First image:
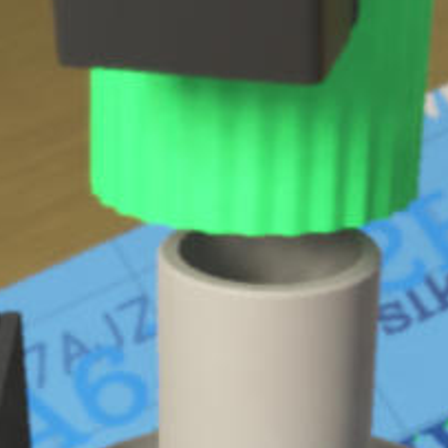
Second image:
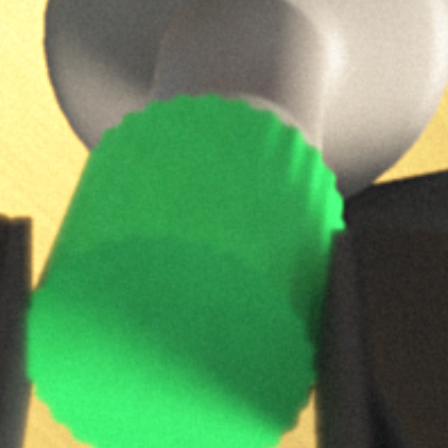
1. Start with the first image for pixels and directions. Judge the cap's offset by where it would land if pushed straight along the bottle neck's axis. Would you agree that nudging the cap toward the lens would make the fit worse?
No
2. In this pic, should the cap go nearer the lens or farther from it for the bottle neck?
Nearer
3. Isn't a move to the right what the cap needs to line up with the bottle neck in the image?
Yes
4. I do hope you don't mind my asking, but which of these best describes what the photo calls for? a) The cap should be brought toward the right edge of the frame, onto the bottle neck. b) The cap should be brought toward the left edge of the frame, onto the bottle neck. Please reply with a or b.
a
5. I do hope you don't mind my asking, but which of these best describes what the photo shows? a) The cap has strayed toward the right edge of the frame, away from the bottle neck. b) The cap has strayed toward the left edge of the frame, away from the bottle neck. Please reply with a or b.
b
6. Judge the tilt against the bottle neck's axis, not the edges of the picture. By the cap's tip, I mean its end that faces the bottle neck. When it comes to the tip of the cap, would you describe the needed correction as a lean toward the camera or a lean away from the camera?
Away
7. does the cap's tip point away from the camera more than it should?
no
